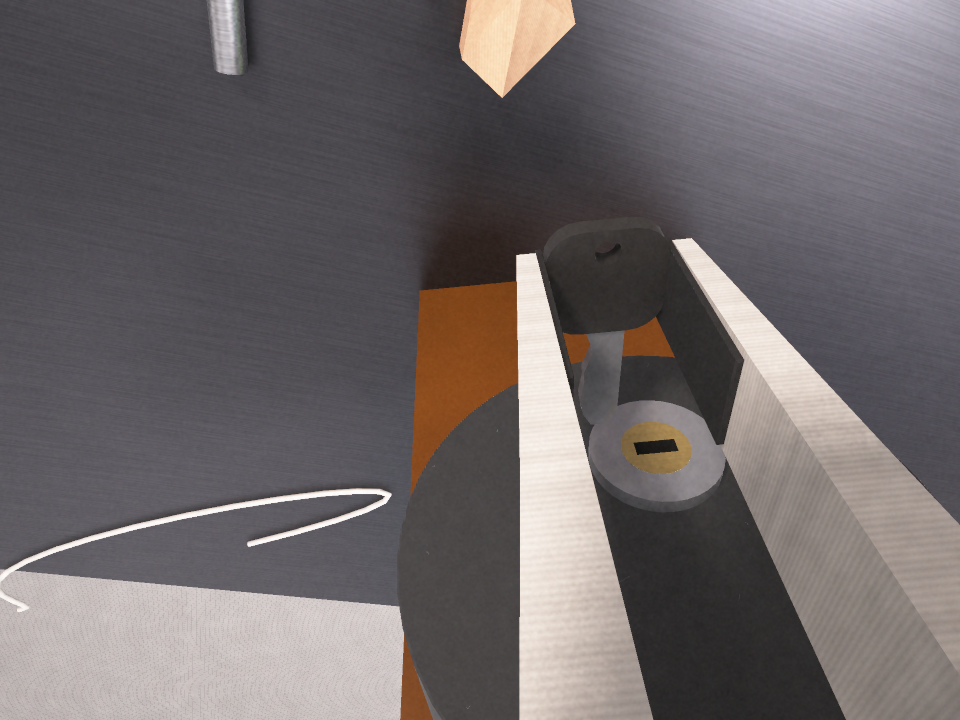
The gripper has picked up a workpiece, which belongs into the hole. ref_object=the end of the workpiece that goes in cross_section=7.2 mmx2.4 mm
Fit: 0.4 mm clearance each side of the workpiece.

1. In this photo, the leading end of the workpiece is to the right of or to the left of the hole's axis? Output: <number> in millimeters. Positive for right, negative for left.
-11.7
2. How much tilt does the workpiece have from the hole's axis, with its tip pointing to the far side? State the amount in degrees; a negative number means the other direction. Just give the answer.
0
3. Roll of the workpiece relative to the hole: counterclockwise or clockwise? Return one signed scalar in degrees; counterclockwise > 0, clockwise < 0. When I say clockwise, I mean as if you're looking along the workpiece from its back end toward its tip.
0
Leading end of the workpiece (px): (595, 419)
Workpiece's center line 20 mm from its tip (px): (600, 337)
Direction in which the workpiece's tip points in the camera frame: [0.07, 0.75, 0.65]
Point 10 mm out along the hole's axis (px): (661, 410)
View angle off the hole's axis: 42°
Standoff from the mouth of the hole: 6.6 mm
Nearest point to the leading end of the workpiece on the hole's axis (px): (659, 423)
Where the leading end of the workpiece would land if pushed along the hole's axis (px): (594, 442)
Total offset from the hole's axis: 11.7 mm
